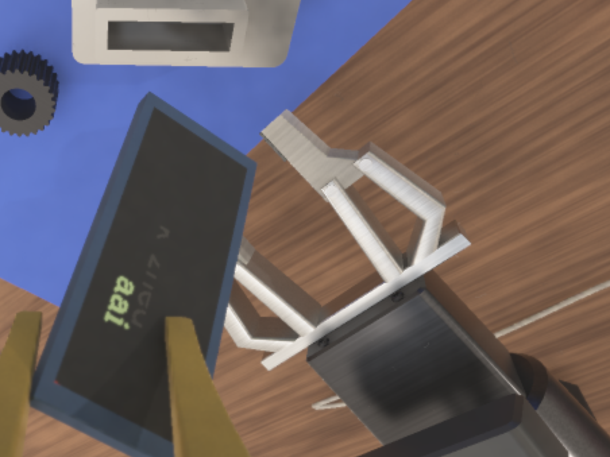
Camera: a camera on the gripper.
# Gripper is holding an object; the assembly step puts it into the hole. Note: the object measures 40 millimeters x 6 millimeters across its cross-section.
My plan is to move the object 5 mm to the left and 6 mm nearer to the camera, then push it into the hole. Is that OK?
No. Swing the object's back end 17° to the right and 7° nearer to the camera, pivoting on its tip. Roll it 30° anticlockwise, as seen from its back end. Then make that move, and guide it straight in.

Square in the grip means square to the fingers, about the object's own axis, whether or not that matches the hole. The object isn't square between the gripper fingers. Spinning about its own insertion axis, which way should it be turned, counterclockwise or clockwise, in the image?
counterclockwise

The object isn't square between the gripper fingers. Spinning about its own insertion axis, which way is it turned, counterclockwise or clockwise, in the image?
clockwise
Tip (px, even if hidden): (198, 132)
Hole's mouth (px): (169, 36)
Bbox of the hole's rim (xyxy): [107, 20, 234, 51]
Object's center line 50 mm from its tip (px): (160, 263)
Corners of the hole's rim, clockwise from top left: (107, 20), (234, 22), (229, 51), (107, 49)
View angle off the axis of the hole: 24°
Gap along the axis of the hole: 57 mm
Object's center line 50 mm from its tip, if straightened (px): (216, 244)
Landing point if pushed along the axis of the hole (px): (185, 49)
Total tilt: 18°
